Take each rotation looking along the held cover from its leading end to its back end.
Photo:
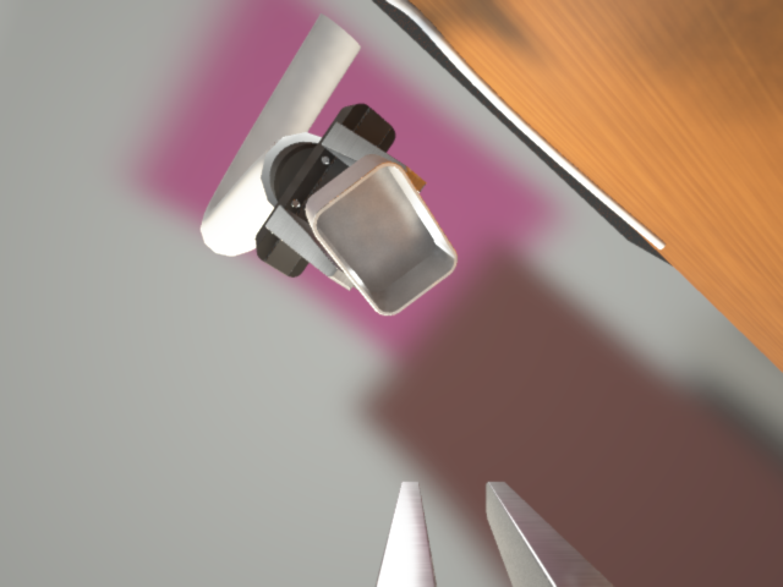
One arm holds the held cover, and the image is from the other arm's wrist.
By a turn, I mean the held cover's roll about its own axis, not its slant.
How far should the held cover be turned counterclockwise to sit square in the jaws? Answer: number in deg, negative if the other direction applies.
17
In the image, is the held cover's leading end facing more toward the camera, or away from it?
Toward
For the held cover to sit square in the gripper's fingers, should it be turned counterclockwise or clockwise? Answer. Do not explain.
Counterclockwise
